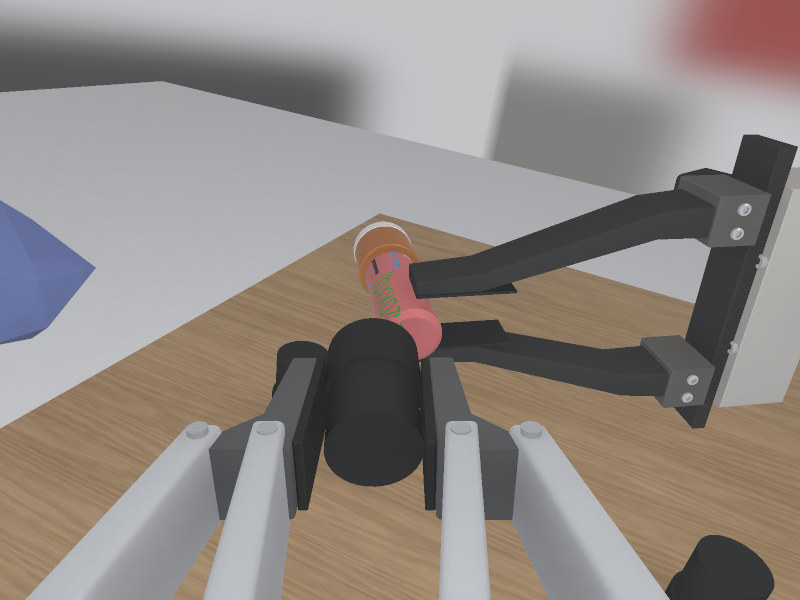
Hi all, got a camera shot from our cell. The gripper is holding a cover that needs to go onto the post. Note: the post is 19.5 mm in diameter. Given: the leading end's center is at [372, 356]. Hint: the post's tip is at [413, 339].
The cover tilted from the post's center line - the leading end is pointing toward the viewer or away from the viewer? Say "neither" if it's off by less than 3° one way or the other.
neither

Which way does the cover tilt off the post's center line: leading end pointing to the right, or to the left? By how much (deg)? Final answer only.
6° right

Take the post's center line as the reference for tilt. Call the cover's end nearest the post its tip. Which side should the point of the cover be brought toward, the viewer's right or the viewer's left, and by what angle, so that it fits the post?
The viewer's left, 6°
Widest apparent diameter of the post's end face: 49 px
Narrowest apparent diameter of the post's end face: 41 px
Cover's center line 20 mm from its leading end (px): [373, 397]
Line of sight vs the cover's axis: 35°
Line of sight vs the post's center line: 33°
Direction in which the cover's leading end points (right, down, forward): [-0.05, -0.50, 0.87]
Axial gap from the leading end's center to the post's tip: 4.8 mm
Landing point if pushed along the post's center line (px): [371, 347]
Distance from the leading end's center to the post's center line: 13.4 mm
